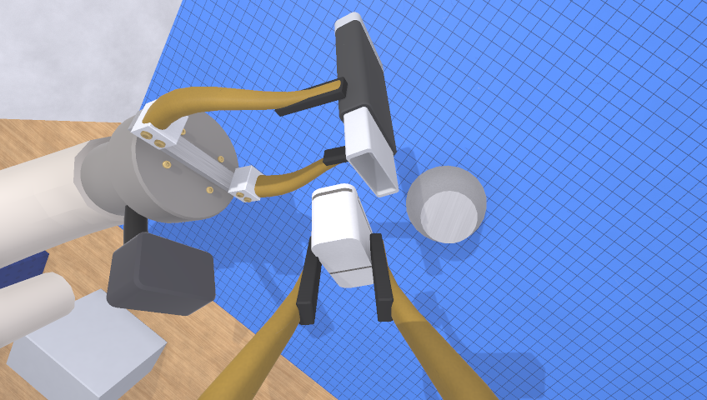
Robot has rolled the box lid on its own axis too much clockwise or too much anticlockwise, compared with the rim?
clockwise

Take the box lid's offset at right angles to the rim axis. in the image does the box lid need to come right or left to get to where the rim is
right

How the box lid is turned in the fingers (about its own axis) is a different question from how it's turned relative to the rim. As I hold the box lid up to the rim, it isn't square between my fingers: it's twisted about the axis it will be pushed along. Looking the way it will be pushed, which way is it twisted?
Counterclockwise

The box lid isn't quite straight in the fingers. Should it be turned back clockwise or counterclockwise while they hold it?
It should be turned back clockwise, 12 degrees.

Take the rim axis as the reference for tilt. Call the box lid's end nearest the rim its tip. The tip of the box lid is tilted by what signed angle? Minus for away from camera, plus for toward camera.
-6°

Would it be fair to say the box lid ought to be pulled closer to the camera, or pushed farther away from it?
pulled

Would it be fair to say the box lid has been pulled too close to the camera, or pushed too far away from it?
pushed

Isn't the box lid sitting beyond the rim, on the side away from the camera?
Yes
